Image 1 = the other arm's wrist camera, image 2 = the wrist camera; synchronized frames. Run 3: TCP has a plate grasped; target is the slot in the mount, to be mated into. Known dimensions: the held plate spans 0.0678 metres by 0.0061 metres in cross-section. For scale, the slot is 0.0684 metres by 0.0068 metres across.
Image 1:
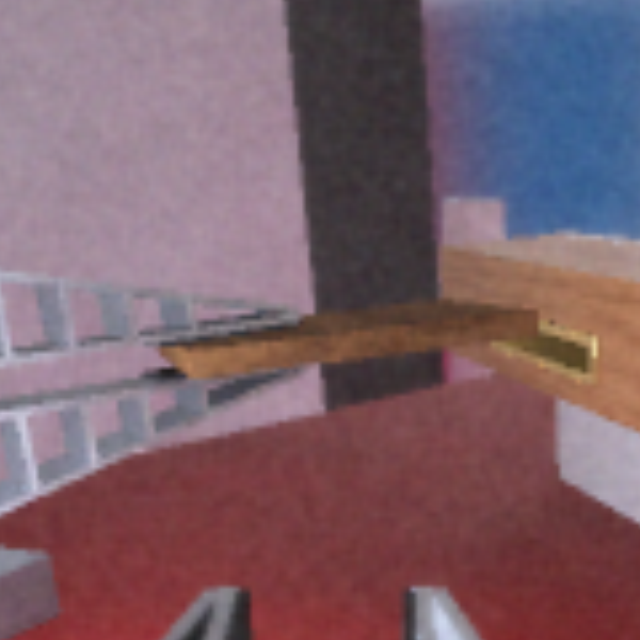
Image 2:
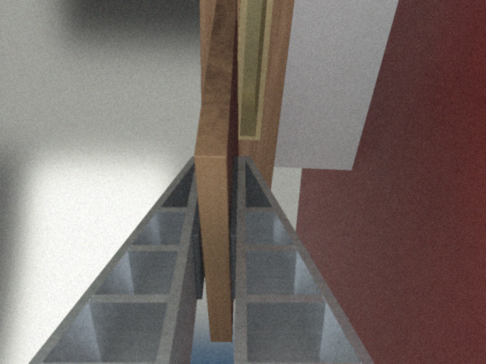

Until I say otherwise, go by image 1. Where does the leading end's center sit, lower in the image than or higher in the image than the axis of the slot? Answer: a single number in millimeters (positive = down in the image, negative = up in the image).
-8

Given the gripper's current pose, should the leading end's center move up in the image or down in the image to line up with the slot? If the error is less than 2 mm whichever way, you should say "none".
Down

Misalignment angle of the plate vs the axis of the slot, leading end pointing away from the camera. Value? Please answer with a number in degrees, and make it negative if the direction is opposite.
1.4

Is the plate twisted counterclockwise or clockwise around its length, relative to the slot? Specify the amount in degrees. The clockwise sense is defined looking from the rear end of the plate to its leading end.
Counterclockwise, 2.9°

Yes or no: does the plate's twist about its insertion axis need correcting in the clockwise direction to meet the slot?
Yes

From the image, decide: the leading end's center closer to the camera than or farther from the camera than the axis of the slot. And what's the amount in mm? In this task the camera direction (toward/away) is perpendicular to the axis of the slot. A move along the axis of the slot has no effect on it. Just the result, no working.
0 mm

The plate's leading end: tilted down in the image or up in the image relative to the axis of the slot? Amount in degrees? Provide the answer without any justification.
Down, 0.1°

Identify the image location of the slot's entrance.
(537, 343)

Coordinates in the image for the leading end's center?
(488, 316)

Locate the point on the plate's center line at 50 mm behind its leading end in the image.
(301, 338)

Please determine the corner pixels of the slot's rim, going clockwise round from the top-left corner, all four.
(492, 316), (589, 346), (590, 375), (493, 340)

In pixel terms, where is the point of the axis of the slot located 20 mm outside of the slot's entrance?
(465, 352)

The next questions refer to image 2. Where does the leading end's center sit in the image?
(229, 84)

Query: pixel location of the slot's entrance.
(252, 65)

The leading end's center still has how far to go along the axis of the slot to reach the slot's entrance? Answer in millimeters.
13 mm

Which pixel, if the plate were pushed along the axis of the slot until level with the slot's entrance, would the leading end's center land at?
(230, 66)

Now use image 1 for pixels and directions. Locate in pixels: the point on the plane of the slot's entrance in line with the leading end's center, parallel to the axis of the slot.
(534, 310)

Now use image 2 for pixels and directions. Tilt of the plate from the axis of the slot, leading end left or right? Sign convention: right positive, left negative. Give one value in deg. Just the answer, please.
0.3
